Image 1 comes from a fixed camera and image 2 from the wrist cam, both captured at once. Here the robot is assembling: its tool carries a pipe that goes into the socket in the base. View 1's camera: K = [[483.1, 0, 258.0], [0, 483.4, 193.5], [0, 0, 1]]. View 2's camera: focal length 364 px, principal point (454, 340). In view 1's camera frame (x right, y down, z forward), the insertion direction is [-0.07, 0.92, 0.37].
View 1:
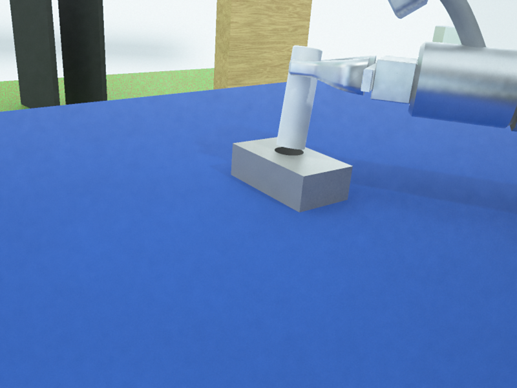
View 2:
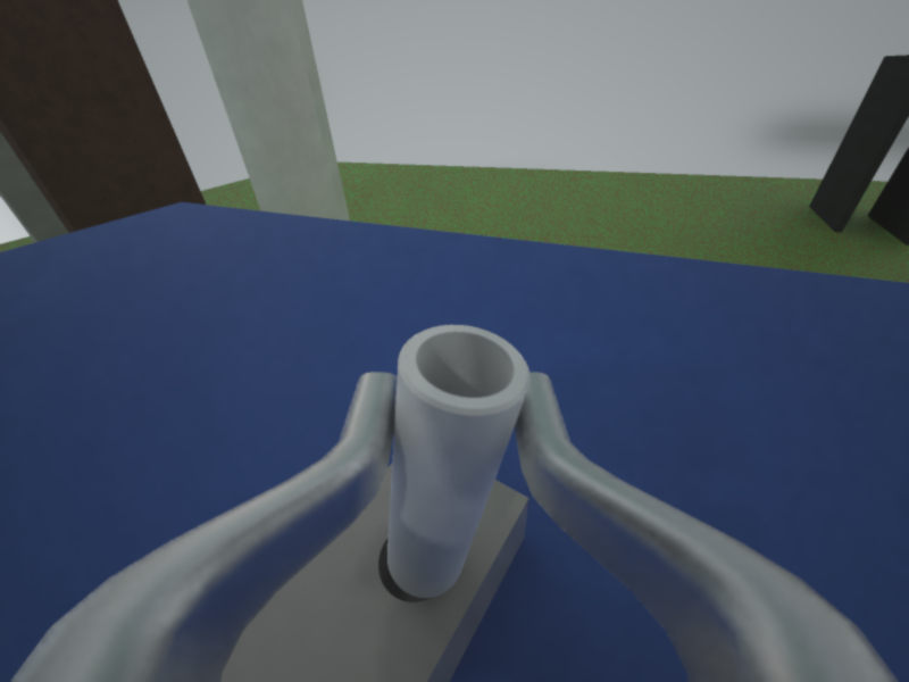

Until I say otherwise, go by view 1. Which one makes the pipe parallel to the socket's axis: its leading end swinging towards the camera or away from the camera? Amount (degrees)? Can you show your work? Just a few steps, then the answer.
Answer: If it were straight, the pipe would be seen about 74° from end-on
It's seen about 84° from end-on
Its upper end leans 84 - 74 = 10° away from the camera, so its leading end points towards the camera
=> away, 10 degrees
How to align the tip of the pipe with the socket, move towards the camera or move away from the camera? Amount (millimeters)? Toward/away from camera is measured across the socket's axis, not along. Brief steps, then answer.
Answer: View 1: leading end at (290, 146), socket at (289, 151)
View 2: leading end at (426, 553), socket at (417, 557)
Let g be the gap along the axis, d the offset away from view 1's camera, and s the offset to the right in view 1
s ≈ 0.7 mm
In view 1 it looks 3.5 mm out along the axis: 0.96 g + 0.29 d = 3.5
In view 2 it looks 2.8 mm across the axis (right is positive): 1.0 d - 0.1 s = 2.8
Solving: g = 2.8 mm, d = 2.9 mm
=> towards, 2.9 mm
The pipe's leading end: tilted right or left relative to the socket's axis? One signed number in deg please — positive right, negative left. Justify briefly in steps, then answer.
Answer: Leading end at (290, 146)
50 mm back along its center line: (301, 82)
If it were straight, that would be at (297, 82)
The difference has a component of 4.9 px right
At about 1.32 px/mm, that's 4.9 / 1.32 = 3.7 mm
Its upper end leans asin(3.7 / 50) = 4° that way, so its leading end points left
=> -4
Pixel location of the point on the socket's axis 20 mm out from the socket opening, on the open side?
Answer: (291, 126)
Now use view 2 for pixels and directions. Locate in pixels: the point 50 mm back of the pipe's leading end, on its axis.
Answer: (447, 451)
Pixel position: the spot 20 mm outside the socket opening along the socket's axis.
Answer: (408, 522)
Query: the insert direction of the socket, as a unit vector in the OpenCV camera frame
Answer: [0.05, 0.81, 0.58]
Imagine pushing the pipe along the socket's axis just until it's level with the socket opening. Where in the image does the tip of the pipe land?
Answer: (426, 557)
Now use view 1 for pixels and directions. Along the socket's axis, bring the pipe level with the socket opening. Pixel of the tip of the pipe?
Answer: (290, 150)
